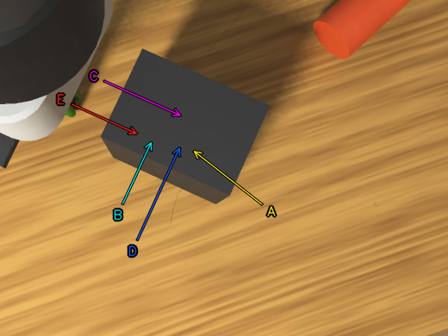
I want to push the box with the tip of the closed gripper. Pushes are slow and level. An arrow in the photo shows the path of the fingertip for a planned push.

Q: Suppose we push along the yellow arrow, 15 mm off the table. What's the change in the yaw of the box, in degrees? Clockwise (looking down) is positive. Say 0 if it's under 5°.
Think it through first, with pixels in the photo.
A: The push goes from (261, 204) to (194, 151).
In the photo, it goes mostly left.
The center of mass is at (182, 134). Projected to the push's height, it's at (181, 141).
The push's line passes through the center of mass.
Pushing left, through the center of mass, slides it with almost no turn.
Answer: 0
